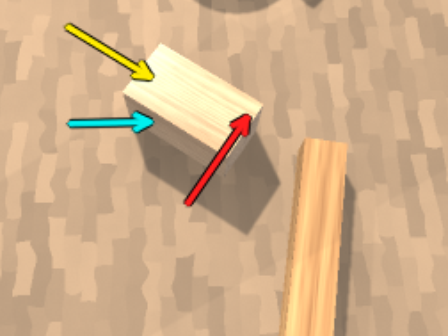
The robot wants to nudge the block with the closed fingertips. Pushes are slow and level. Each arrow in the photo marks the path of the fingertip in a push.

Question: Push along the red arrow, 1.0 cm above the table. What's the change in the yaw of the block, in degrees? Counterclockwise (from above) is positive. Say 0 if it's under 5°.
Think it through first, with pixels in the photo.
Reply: The push goes from [188, 203] to [246, 117].
In the photo, it goes mostly up.
The center of mass is at [192, 112]. Projected to the push's height, it's at [192, 117].
The push's line passes right of the center of mass.
Pushing up, right of the center of mass, turns it counterclockwise.
Answer: 51
